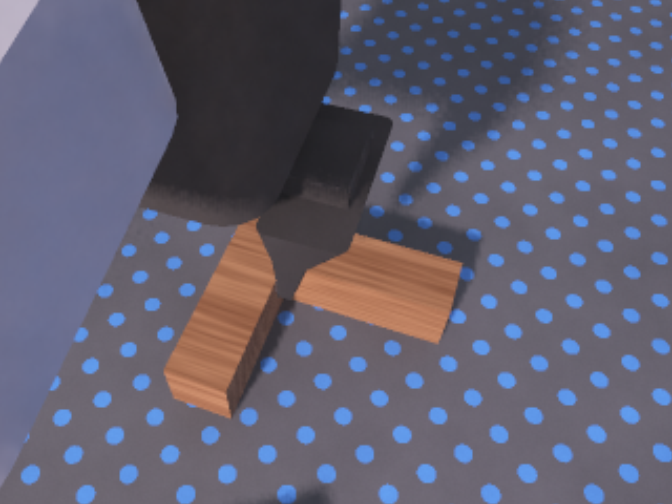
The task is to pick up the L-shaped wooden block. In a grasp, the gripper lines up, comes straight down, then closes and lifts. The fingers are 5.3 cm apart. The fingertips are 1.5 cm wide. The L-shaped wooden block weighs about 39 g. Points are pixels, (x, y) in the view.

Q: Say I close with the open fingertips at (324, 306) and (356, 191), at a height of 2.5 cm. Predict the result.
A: The fingers miss it, and close on air.
